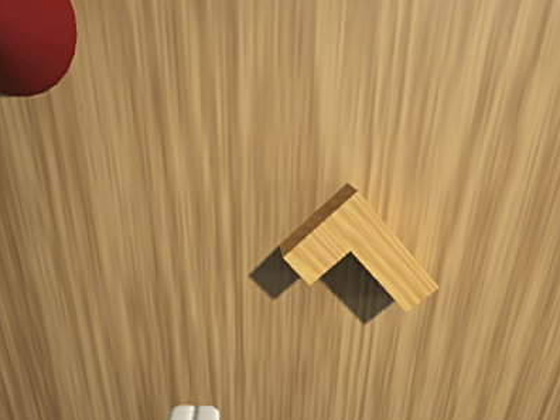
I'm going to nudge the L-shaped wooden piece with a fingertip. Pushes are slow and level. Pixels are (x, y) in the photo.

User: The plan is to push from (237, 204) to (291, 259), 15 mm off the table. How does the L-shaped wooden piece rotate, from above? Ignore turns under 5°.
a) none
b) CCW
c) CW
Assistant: b
